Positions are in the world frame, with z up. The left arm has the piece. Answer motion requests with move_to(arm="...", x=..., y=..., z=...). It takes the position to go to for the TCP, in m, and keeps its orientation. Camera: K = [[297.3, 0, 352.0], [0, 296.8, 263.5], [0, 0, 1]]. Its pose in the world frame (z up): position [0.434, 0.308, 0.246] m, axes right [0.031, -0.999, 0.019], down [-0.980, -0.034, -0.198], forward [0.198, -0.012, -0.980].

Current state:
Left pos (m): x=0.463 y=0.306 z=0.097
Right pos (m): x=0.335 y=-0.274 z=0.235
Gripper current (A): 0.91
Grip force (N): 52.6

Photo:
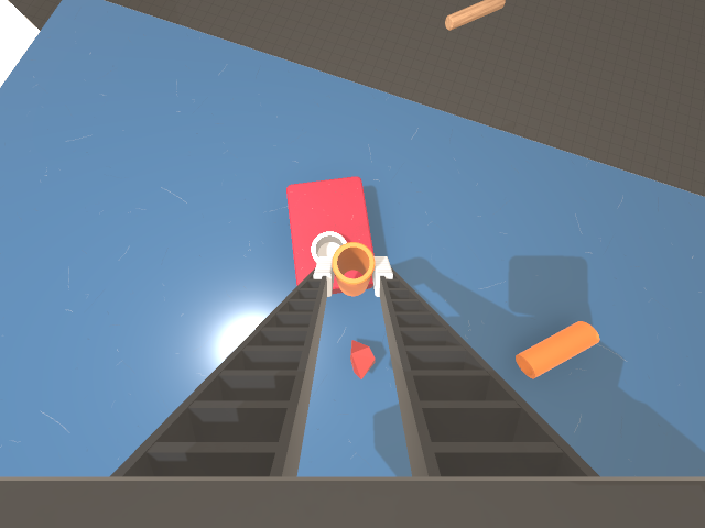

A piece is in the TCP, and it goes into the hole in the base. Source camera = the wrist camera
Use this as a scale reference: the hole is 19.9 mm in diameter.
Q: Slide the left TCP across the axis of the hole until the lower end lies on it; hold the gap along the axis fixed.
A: move_to(arm="left", x=0.487, y=0.323, z=0.097)
